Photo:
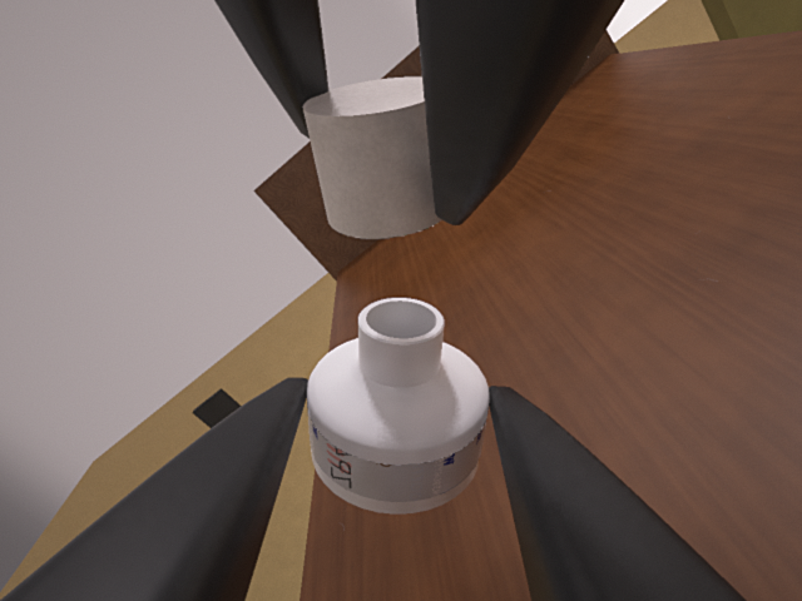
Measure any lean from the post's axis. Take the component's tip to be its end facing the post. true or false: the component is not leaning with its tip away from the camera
false
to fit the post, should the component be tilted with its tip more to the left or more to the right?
left
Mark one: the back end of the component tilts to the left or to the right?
left
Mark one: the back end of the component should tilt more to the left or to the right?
right
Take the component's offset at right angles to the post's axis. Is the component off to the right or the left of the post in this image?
The left
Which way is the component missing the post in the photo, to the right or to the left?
It's missing it to the left.
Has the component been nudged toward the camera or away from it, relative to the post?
Toward it
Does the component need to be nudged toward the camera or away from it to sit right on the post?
Away from it
